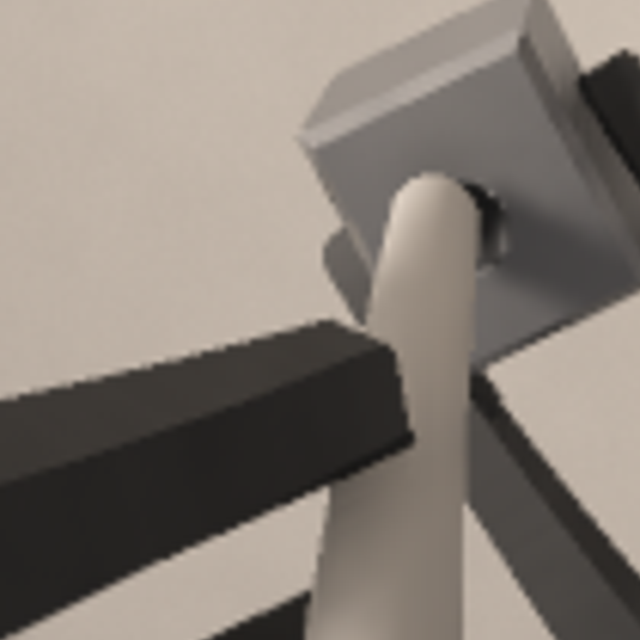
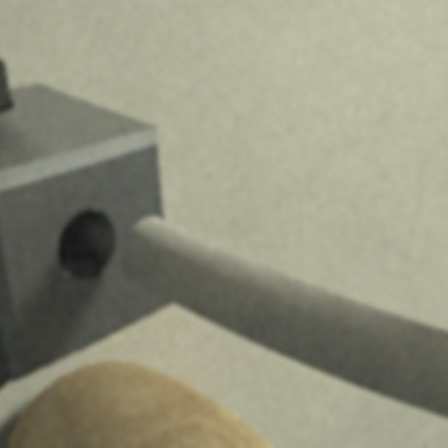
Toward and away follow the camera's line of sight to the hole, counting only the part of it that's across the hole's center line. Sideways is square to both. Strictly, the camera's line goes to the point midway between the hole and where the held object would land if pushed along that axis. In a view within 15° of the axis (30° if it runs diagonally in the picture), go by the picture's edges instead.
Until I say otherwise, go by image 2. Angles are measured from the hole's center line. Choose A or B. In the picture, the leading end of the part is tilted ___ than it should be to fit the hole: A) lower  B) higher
B
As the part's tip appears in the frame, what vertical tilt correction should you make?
Tip tilted down
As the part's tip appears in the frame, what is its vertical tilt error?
Tip tilted up
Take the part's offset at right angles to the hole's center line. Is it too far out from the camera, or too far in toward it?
Too far out from the camera, 1.9 mm.
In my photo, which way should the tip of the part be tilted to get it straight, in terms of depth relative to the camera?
Away from the camera
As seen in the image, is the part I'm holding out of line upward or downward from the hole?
upward
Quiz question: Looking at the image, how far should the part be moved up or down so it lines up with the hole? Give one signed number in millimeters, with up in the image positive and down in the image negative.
-2.1 mm
